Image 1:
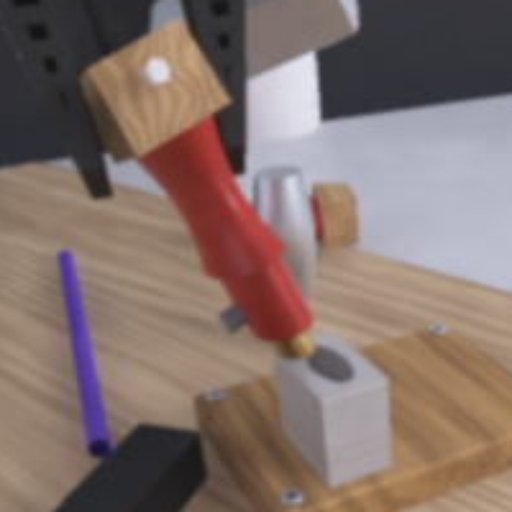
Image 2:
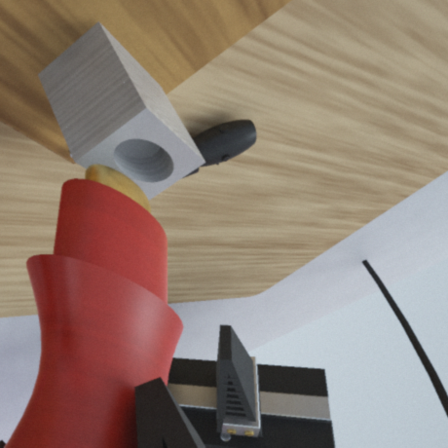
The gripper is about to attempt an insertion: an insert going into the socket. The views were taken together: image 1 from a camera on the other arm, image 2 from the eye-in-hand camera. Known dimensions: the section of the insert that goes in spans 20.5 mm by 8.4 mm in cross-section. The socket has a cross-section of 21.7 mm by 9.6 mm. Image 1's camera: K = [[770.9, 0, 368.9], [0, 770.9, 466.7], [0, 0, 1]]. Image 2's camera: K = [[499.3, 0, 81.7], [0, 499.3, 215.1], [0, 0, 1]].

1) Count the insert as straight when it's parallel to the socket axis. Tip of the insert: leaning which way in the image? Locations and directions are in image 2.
Right

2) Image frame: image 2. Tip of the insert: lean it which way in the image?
Left

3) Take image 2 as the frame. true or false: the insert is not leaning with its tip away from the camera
false

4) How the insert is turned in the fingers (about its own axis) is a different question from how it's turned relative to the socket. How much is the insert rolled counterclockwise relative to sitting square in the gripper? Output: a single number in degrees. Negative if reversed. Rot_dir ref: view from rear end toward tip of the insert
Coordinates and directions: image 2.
11.9

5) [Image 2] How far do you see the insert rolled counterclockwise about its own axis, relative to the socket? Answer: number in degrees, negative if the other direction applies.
1.6

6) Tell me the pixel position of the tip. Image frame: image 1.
(295, 348)

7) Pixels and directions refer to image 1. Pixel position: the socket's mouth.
(327, 362)

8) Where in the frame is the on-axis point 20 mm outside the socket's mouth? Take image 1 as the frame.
(320, 285)

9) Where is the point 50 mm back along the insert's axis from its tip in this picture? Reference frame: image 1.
(178, 150)

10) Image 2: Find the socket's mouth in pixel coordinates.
(145, 162)

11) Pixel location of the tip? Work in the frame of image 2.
(119, 189)

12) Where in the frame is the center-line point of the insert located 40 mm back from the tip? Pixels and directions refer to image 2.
(108, 389)

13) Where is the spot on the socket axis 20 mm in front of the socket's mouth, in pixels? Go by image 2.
(185, 241)

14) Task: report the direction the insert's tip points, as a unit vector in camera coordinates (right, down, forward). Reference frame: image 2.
[0.09, -0.85, 0.52]

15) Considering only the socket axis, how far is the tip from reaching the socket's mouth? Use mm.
4.2 mm

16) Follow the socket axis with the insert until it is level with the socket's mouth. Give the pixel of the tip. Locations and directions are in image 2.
(112, 173)

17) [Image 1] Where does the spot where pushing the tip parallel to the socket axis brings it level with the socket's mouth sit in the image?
(297, 363)

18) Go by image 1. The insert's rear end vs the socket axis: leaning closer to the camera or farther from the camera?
Farther

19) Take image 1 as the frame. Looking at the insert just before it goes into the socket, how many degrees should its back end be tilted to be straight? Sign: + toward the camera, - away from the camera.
+6.2°
